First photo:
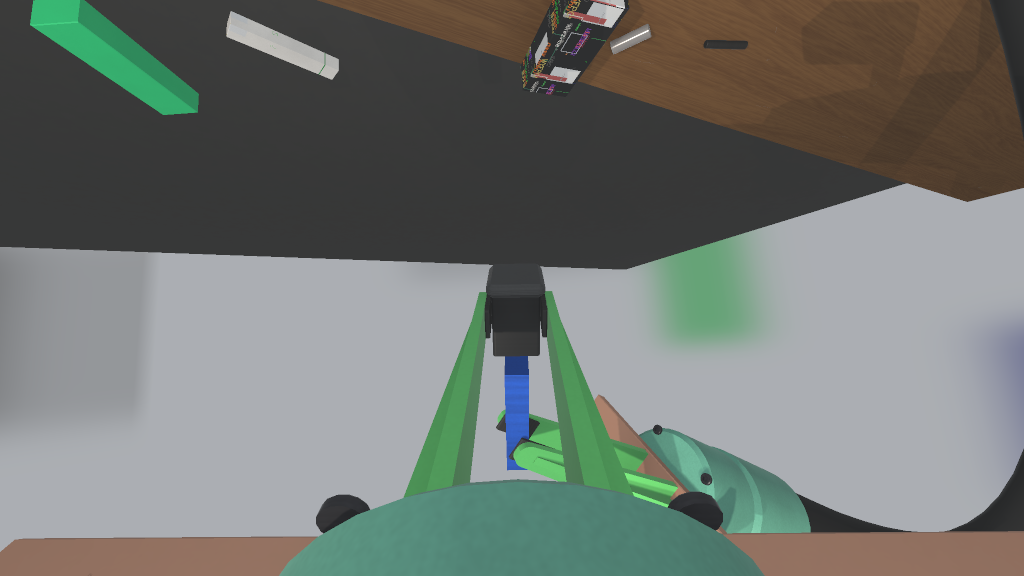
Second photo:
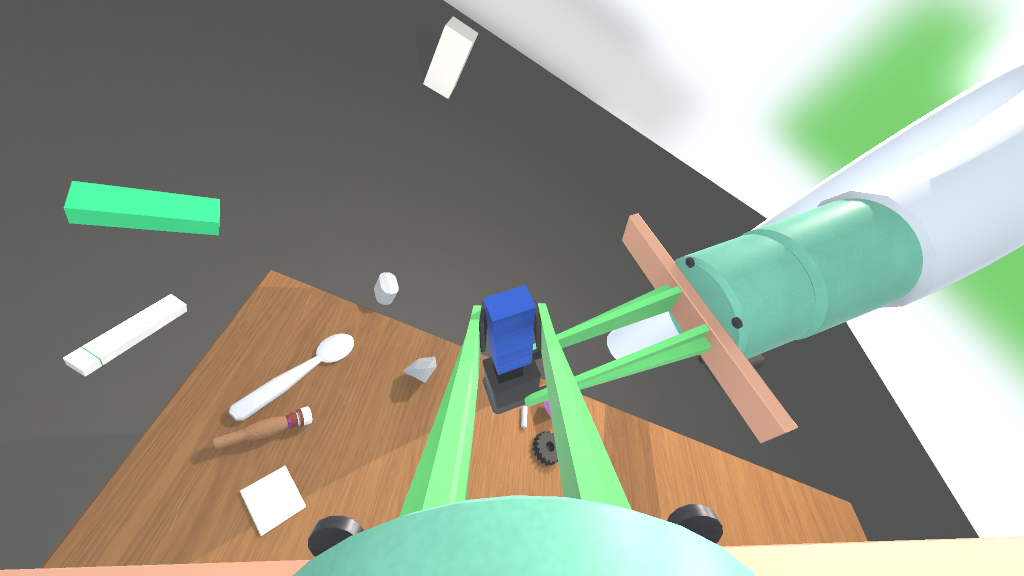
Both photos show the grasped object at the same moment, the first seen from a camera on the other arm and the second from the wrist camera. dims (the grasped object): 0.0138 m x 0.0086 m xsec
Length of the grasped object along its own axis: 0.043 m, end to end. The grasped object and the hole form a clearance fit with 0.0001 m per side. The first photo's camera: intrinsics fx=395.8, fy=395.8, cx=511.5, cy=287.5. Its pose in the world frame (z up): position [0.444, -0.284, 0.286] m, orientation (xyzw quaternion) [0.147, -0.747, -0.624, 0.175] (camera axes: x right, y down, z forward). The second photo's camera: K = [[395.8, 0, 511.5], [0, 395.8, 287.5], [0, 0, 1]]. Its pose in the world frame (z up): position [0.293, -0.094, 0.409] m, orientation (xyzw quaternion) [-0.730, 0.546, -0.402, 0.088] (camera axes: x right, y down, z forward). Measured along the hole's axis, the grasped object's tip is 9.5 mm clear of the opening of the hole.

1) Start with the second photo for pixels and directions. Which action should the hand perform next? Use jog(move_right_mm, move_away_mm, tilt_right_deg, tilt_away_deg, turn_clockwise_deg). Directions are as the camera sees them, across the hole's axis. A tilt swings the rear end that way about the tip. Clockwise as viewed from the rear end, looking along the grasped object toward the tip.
jog(0.0, 0.0, 0, 0, 0)

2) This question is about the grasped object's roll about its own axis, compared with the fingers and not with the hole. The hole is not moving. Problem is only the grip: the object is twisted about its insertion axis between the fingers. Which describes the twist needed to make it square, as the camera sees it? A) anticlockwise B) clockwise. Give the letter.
B
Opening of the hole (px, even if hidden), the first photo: (516, 341)
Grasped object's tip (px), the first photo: (516, 364)
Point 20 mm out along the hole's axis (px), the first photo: (516, 388)
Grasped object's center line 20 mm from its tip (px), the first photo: (517, 409)
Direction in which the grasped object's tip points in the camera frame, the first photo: [-0.02, -0.93, -0.36]
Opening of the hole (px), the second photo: (511, 368)
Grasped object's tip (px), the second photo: (511, 359)
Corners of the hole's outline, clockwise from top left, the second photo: (491, 364), (523, 353), (531, 372), (499, 384)
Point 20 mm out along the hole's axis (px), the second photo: (510, 348)
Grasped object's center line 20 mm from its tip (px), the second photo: (510, 336)
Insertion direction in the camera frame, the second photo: [0.01, 0.55, 0.84]
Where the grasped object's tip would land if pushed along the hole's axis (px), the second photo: (511, 368)
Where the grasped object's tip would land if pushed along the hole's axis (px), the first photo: (516, 341)

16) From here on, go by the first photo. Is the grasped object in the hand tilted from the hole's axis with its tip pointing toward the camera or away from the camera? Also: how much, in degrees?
0 degrees
